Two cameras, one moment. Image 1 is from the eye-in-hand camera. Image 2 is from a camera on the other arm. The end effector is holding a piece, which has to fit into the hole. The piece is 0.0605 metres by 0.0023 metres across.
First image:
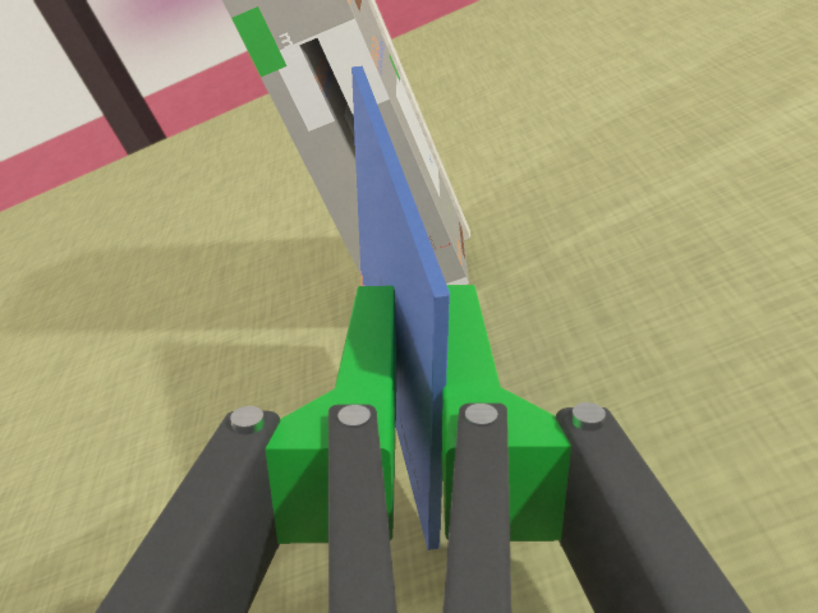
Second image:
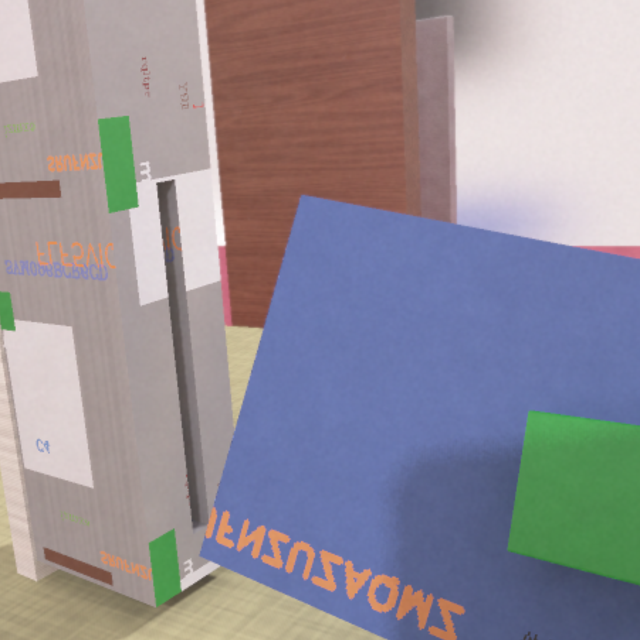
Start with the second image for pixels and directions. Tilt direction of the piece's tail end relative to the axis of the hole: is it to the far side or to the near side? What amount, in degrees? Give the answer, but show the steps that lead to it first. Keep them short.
If it were straight, the piece would be seen about 53° from end-on
It's seen about 65° from end-on
Its tail end leans 65 - 53 = 12° to the far side, so its leading end points to the near side
Answer: 12° to the far side

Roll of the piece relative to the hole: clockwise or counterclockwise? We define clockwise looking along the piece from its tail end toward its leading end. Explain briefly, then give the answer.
Across its leading end, its midline runs from (202, 553) to (302, 198)
Matched to the hole, that would run from (235, 535) to (271, 195)
So it's rolled about 21° clockwise
Answer: Clockwise

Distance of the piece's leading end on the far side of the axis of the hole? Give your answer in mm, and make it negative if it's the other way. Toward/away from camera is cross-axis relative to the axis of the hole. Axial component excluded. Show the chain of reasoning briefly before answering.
The second image: leading end at (251, 378), hole at (184, 364)
The first image: leading end at (362, 192), hole at (365, 163)
Let g be the gap along the axis, d the offset away from the second image's camera, and s the offset downward in the second image
s ≈ 0.8 mm
In the second image it looks 11.1 mm out along the axis: 0.75 g + 0.66 d = 11.1
In the first image it looks 0.0 mm across the axis (right is positive): 0.99 d + 0.15 s = 0.0
Solving: g = 14.9 mm, d = -0.1 mm
Answer: -0.1

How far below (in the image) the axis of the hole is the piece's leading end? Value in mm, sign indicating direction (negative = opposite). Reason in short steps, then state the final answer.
Leading end at (251, 378), hole at (184, 364)
Gap along the axis ≈ 14.8 mm
Pushed straight in, it lands at (183, 368)
Its miss has a component of 4.4 px toward the bottom of the picture
Scale that way ≈ 5.78 px/mm
Offset = 4.4 / 5.78 = 0.8 mm
Answer: +0.8

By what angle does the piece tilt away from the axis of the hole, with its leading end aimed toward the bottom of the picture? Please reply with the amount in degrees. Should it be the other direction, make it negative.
-8

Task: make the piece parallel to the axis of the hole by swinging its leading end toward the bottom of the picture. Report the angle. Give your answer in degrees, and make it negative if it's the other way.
+8
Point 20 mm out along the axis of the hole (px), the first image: (361, 199)
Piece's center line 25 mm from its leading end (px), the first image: (381, 257)
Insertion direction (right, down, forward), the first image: [0.00, -0.53, 0.85]
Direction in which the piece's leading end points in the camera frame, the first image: [-0.20, -0.63, 0.75]
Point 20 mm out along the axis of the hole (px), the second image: (279, 378)
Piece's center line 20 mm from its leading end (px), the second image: (367, 415)
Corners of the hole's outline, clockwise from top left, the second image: (156, 182), (174, 179), (209, 524), (193, 534)
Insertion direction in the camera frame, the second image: [-0.72, -0.11, 0.69]
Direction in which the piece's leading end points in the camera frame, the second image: [-0.81, -0.27, 0.52]
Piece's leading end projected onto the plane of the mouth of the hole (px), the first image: (364, 166)
